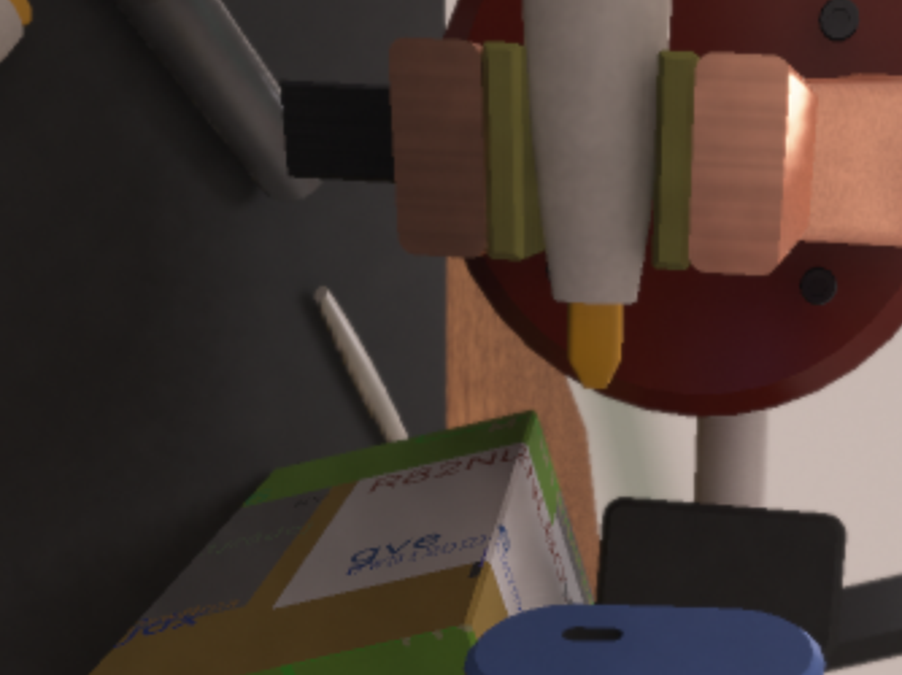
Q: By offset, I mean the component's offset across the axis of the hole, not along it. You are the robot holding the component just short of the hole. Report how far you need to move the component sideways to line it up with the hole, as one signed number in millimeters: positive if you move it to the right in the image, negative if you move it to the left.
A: -1.3 mm

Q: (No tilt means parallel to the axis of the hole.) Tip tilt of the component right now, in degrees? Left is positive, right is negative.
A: +4°

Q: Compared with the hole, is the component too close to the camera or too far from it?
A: Too far

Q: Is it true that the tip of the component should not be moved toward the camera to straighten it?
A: Yes
